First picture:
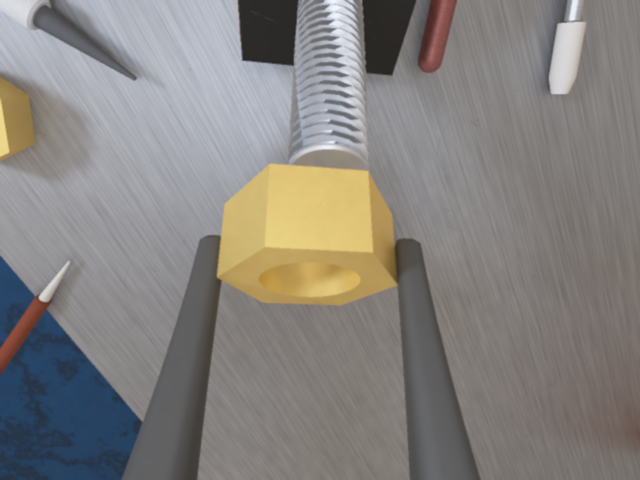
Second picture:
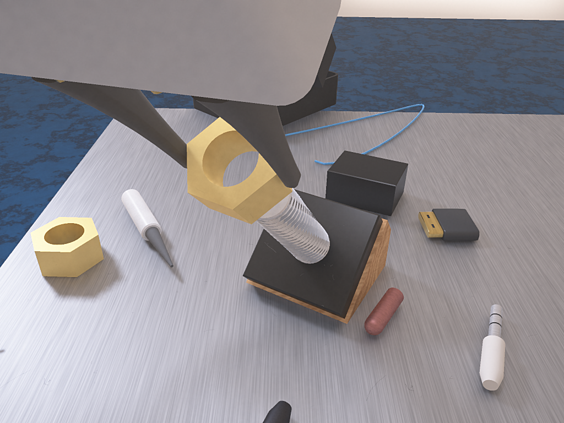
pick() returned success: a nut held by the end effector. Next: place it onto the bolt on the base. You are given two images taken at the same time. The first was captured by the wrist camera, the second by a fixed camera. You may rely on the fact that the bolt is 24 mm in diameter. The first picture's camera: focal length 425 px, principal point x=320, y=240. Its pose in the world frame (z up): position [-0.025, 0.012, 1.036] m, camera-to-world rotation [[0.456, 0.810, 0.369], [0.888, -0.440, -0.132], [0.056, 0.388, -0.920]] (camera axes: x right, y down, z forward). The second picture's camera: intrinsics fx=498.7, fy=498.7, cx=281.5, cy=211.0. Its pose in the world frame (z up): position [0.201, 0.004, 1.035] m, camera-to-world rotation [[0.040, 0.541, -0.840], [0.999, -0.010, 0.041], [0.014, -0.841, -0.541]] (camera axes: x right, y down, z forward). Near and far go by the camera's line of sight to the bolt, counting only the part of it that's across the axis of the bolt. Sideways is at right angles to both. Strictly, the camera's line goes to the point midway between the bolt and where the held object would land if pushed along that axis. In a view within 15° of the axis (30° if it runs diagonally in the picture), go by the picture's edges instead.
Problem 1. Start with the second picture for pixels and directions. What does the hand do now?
Tilt the nut's tail end 2° away from the viewer, pivoting on its leading end. Shift the nut 5.5 mm toward the viewer. Then push it straight on.
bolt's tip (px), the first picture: x=328, y=173
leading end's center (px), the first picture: x=310, y=208
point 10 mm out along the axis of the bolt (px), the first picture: x=328, y=203
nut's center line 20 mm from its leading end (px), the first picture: x=309, y=279
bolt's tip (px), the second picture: x=266, y=195
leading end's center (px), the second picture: x=248, y=176
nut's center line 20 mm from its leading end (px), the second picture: x=230, y=158
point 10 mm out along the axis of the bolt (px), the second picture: x=258, y=187
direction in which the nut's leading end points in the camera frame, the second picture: [0.31, 0.31, 0.90]
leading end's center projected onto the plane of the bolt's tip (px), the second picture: x=259, y=188
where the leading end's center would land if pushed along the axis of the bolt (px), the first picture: x=311, y=167
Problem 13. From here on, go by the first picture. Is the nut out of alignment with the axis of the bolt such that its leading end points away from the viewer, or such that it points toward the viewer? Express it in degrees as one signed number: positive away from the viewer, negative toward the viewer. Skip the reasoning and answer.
-2
